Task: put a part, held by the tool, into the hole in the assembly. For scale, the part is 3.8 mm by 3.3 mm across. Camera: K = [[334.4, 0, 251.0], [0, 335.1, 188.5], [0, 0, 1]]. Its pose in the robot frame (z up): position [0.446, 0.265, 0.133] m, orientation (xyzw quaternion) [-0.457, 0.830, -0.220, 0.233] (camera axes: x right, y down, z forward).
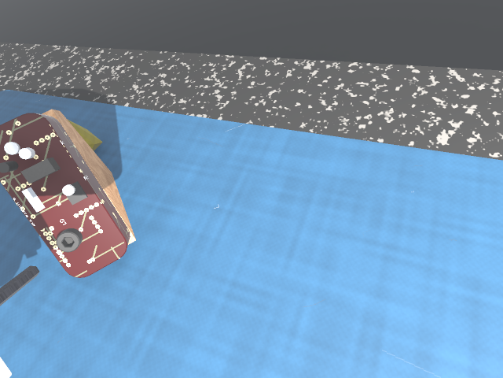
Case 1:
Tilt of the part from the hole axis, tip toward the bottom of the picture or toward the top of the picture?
Up

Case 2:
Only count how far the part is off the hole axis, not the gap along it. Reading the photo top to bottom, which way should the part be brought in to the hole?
Toward the bottom

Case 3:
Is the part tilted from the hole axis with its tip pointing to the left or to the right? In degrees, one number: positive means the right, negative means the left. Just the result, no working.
+13.9

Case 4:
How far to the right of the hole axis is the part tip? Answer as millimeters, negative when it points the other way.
-1

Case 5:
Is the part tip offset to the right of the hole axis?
No

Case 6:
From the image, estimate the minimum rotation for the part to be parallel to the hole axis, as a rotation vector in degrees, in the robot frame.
[9, -2, 11]

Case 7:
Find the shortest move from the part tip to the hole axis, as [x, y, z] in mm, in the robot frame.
[-1.5, 0.2, -1.9]

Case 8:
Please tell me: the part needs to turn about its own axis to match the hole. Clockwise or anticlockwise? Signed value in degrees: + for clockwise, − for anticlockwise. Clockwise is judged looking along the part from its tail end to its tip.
-4.0

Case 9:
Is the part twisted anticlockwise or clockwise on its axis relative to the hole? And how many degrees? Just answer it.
4.0° clockwise

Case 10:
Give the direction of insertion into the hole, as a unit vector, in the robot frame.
[0.79, 0.00, -0.62]
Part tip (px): (33, 270)
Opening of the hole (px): (67, 242)
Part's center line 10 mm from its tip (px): (11, 288)
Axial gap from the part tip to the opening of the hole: 34 mm
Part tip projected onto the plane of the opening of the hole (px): (64, 237)
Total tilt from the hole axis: 14.7°
